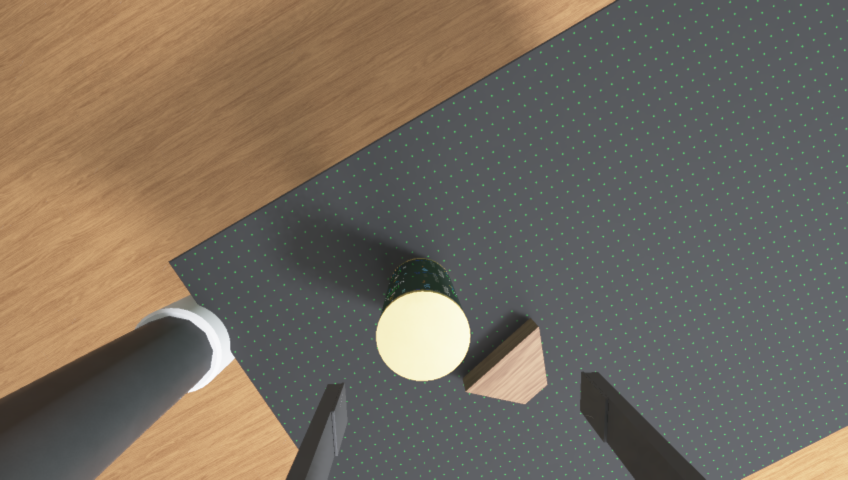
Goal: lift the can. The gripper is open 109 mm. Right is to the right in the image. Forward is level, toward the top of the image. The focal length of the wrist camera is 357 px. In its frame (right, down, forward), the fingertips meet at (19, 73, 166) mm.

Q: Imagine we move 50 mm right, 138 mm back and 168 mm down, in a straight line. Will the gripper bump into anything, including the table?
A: No.

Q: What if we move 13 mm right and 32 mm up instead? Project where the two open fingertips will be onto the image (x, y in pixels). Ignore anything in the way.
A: (363, 451) and (652, 437)

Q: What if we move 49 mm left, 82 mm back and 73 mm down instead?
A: (298, 450) and (455, 442)
